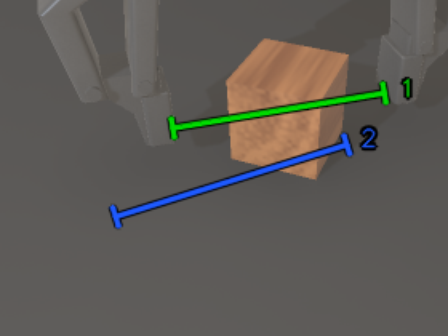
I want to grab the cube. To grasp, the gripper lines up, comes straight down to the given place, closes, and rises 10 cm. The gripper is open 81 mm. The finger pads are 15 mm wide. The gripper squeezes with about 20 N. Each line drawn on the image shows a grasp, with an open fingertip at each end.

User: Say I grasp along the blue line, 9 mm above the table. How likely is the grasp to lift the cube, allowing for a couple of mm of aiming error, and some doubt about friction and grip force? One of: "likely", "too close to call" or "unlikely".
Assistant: unlikely
